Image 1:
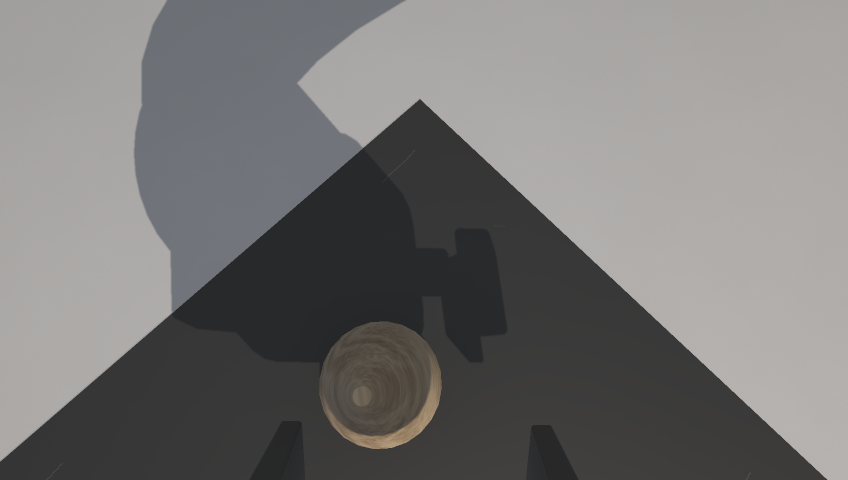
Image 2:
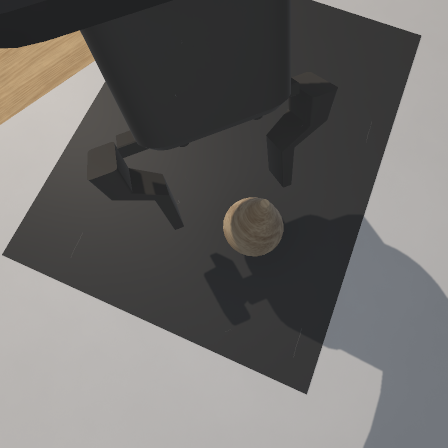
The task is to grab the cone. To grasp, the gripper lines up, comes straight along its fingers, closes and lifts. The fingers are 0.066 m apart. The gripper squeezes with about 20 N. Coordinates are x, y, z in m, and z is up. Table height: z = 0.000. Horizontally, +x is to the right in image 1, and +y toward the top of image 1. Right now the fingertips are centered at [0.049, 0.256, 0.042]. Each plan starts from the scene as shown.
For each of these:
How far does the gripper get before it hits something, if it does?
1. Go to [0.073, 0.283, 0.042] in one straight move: About 0.016 m
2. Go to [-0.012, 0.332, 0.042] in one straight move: All the way
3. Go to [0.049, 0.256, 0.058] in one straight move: All the way
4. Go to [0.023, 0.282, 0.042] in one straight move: All the way
